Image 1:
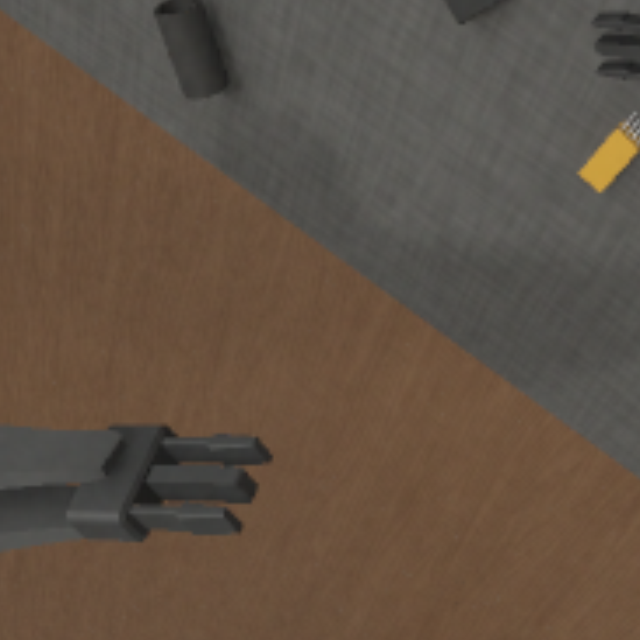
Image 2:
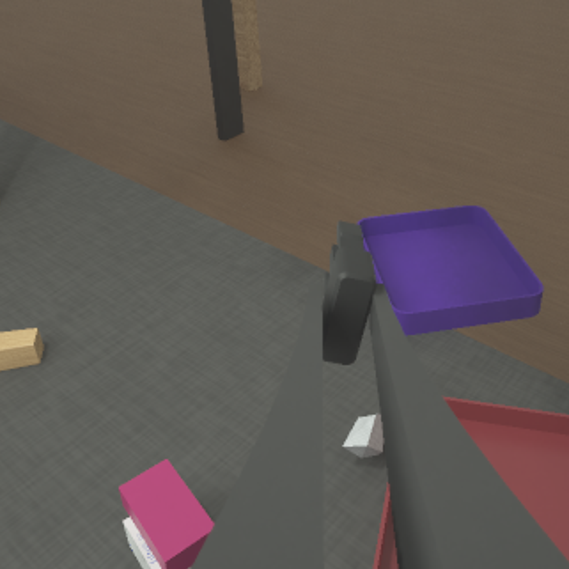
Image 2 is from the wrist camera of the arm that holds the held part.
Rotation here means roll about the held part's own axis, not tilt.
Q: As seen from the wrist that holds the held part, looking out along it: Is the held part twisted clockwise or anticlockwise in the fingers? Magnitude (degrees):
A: clockwise, 12.3°
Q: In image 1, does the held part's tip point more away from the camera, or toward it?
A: toward
